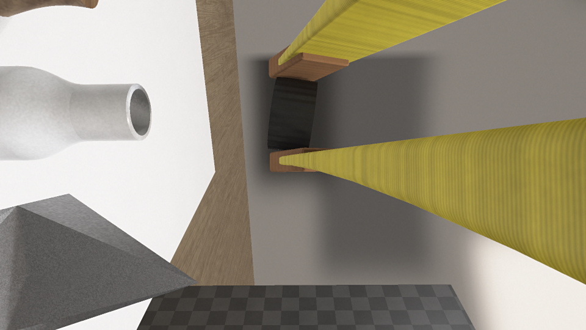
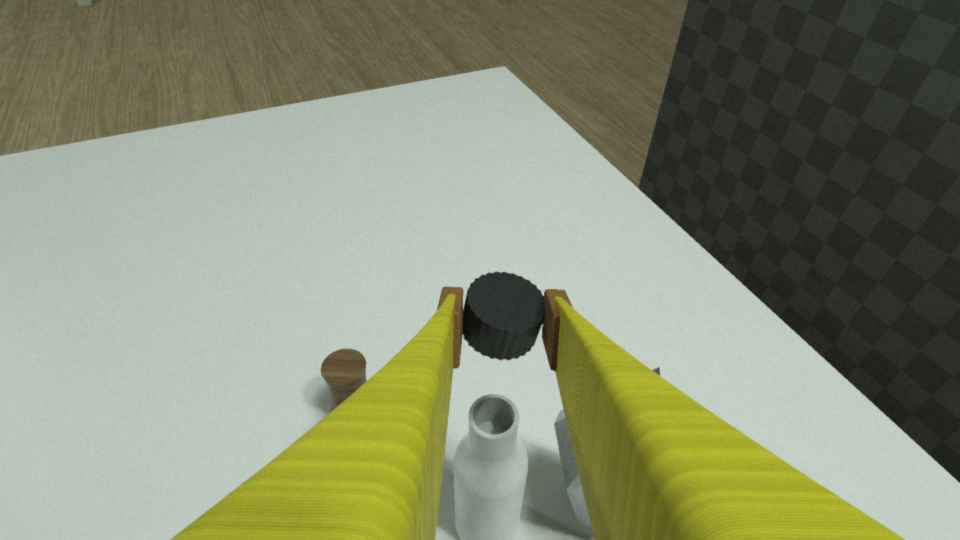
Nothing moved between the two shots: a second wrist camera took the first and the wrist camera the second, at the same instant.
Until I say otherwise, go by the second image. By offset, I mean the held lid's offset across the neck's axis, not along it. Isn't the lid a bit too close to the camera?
No
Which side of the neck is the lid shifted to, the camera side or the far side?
The far side, 4.9 mm.
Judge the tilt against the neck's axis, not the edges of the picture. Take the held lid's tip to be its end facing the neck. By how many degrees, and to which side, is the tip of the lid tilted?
8° to the left
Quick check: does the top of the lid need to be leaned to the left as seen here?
Yes.
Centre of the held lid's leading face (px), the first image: (272, 113)
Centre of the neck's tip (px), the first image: (140, 112)
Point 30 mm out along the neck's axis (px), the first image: (229, 111)
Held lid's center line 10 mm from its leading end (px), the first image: (301, 117)
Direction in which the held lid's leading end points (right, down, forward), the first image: [-0.99, -0.14, 0.00]
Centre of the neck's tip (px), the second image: (493, 415)
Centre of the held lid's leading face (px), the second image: (498, 329)
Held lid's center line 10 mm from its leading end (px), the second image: (504, 308)
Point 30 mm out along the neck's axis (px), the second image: (496, 367)
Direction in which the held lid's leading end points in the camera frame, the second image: [-0.17, 0.72, 0.67]
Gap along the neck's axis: 44.2 mm
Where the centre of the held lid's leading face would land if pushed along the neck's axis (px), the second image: (493, 403)
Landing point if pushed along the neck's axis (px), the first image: (146, 114)
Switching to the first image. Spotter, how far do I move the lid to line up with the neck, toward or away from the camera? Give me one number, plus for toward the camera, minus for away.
+4.9 mm
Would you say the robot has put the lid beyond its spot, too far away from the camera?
Yes
